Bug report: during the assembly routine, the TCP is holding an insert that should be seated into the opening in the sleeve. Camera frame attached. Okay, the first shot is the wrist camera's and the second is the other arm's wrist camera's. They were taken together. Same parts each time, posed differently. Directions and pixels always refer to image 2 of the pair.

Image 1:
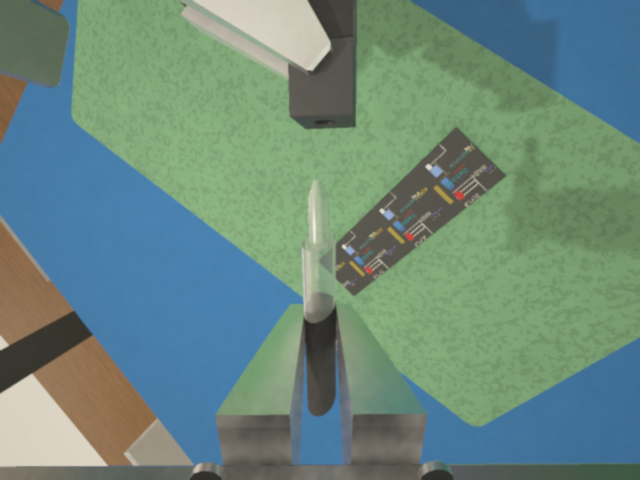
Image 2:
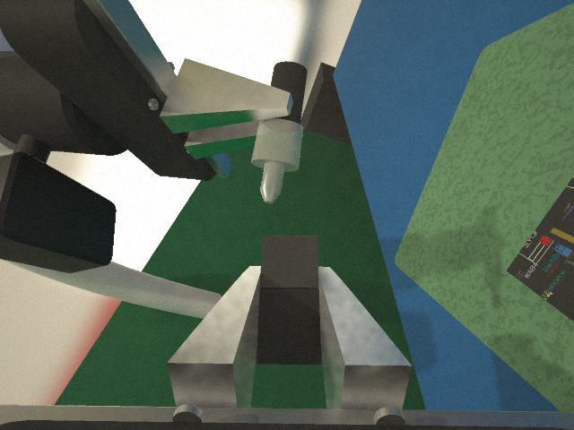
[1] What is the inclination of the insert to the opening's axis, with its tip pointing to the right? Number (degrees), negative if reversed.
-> -6.6
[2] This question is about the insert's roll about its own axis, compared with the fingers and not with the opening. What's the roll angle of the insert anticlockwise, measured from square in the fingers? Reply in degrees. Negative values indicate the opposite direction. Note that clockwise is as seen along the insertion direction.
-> 13.5
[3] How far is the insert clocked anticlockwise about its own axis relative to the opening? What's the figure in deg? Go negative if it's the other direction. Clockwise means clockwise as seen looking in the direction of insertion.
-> 4.3
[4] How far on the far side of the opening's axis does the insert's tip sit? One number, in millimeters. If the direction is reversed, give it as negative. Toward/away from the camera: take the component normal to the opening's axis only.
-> -1
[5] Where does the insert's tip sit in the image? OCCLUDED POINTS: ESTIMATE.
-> x=268, y=202
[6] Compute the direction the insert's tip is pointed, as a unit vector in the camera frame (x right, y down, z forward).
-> [-0.12, 0.92, -0.37]
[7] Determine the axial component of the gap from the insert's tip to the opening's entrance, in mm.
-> 17

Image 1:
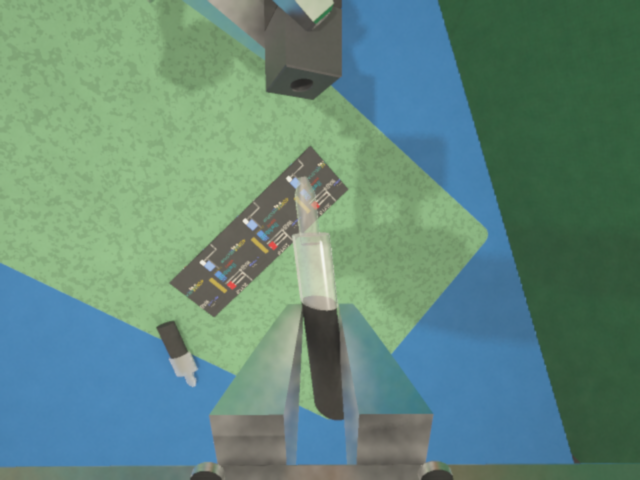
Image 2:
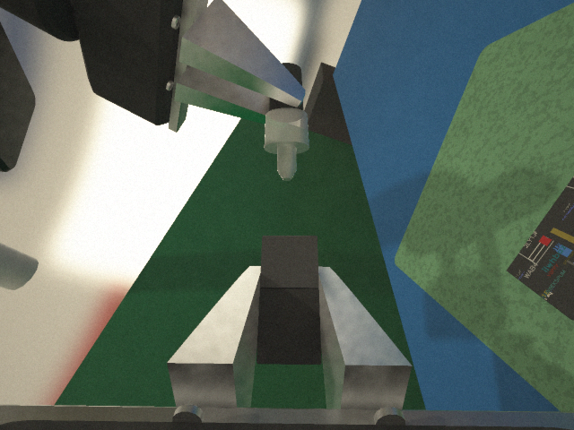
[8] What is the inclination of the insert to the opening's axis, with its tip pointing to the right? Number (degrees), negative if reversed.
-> 1.0
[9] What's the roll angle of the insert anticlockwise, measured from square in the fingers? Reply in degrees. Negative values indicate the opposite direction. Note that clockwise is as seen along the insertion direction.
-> -25.9
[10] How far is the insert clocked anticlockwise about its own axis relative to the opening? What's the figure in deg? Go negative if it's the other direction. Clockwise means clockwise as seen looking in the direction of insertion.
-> -0.7
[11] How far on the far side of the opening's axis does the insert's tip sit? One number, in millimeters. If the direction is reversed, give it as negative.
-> 0
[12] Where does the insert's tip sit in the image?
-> x=286, y=179
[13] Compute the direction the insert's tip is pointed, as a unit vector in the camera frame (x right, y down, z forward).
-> [0.01, 0.87, -0.49]
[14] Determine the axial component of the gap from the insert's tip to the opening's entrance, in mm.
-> 28

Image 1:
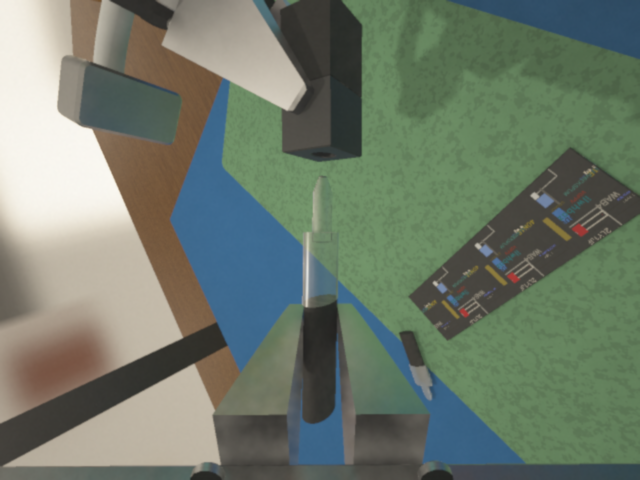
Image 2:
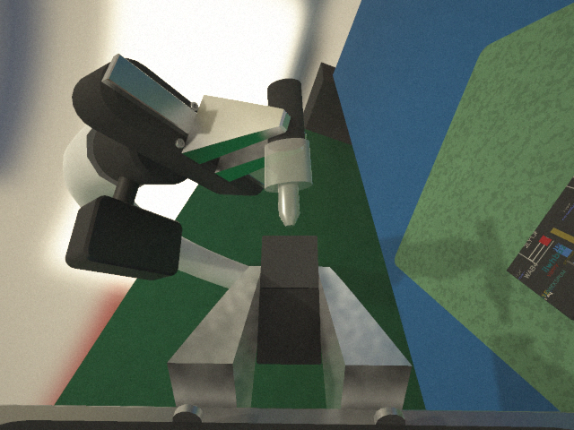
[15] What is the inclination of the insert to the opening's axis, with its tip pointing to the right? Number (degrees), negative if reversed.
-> 2.5
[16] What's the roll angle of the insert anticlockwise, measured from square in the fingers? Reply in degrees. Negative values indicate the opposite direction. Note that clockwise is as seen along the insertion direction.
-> 21.7
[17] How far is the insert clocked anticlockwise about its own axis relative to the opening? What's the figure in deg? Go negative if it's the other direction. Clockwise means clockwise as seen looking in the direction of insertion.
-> -11.0
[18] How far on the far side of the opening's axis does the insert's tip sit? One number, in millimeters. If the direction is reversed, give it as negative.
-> 0
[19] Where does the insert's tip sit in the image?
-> x=289, y=226
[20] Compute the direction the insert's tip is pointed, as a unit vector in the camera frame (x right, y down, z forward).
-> [0.03, 0.92, -0.39]
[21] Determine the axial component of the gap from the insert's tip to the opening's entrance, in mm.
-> 7

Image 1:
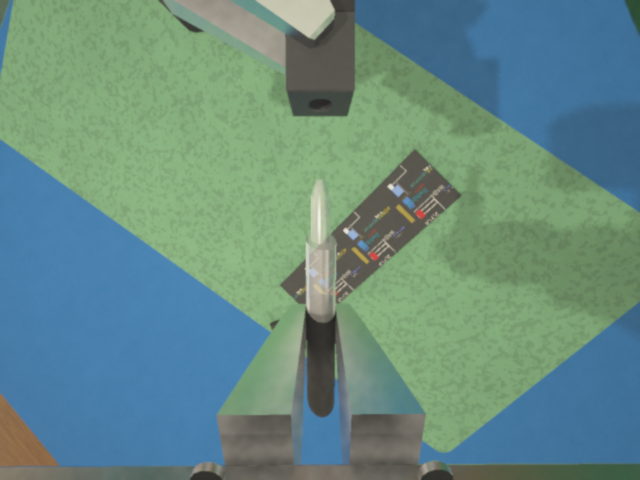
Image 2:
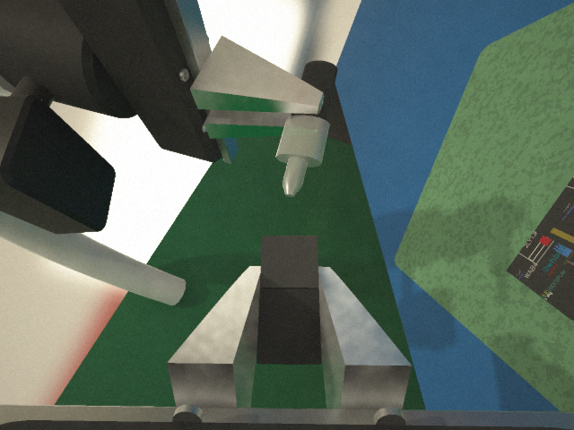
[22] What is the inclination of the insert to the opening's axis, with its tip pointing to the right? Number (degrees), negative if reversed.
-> -12.2
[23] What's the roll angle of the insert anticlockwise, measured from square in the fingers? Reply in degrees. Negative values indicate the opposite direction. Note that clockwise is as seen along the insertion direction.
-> -4.8
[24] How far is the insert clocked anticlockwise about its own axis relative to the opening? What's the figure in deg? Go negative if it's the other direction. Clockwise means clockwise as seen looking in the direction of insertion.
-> -4.9
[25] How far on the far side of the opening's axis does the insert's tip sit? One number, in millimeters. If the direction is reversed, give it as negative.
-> 0
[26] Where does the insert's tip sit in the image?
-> x=289, y=195
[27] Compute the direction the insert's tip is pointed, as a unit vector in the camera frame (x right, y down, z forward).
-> [-0.22, 0.90, -0.37]
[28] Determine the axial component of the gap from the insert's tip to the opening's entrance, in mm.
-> 20
